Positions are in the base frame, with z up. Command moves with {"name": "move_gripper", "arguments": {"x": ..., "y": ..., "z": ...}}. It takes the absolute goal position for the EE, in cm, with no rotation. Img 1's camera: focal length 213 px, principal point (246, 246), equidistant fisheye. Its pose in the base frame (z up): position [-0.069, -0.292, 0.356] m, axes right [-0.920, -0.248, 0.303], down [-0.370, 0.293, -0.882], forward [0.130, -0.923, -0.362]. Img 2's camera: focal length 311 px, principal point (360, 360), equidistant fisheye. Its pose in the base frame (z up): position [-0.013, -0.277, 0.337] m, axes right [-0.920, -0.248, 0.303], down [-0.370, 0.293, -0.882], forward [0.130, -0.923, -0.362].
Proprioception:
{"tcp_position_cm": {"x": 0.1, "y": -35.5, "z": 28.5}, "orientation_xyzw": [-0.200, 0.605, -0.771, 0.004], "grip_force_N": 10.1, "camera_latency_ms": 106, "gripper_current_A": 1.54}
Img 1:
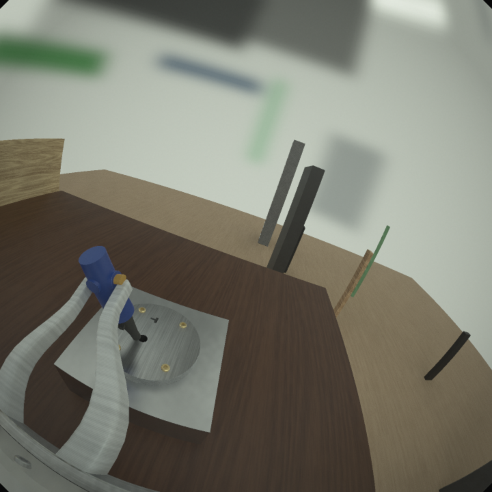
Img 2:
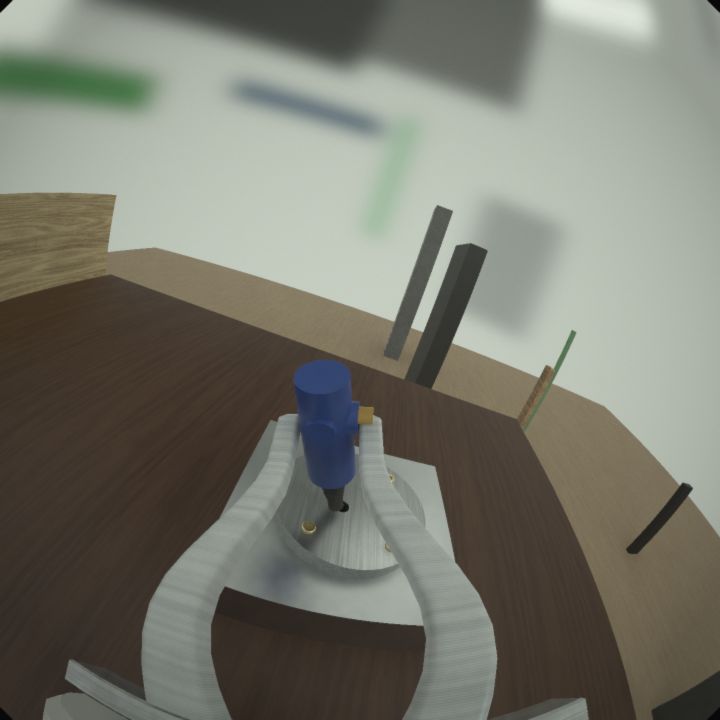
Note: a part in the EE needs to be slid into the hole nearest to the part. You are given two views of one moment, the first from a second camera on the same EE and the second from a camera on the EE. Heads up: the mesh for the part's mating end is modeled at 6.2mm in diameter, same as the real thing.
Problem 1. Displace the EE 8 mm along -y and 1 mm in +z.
{"name": "move_gripper", "arguments": {"x": 0.1, "y": -36.3, "z": 28.6}}
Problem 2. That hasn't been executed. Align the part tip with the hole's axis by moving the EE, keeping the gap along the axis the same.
{"name": "move_gripper", "arguments": {"x": -0.1, "y": -35.9, "z": 28.5}}
